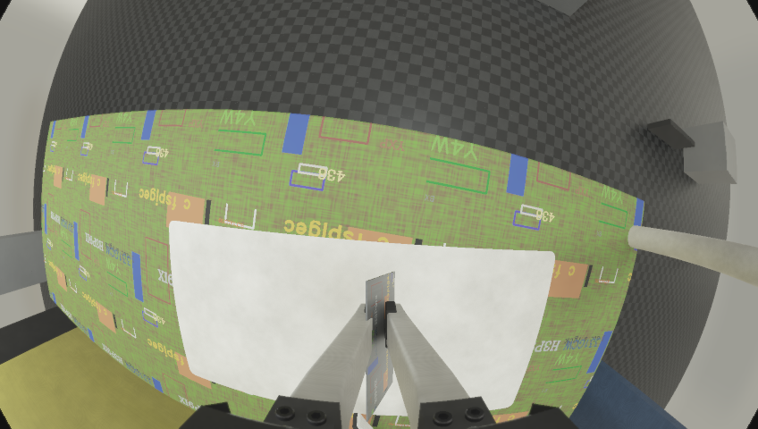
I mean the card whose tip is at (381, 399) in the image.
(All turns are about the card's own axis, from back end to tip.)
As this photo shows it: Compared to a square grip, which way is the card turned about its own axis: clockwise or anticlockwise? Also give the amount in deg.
Clockwise, 18 deg
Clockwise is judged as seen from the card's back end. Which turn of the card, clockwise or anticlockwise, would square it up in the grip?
Anticlockwise
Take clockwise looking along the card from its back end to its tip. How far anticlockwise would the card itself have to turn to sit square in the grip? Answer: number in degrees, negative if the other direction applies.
18
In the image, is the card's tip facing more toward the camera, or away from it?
Away
